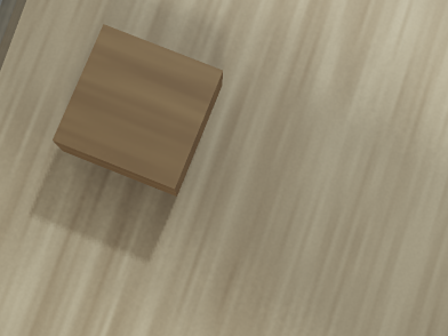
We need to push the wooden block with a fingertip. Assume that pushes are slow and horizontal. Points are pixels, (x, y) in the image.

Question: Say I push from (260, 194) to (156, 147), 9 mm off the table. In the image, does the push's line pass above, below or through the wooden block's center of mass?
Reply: Below it

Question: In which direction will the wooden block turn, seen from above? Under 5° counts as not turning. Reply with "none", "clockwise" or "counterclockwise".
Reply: clockwise
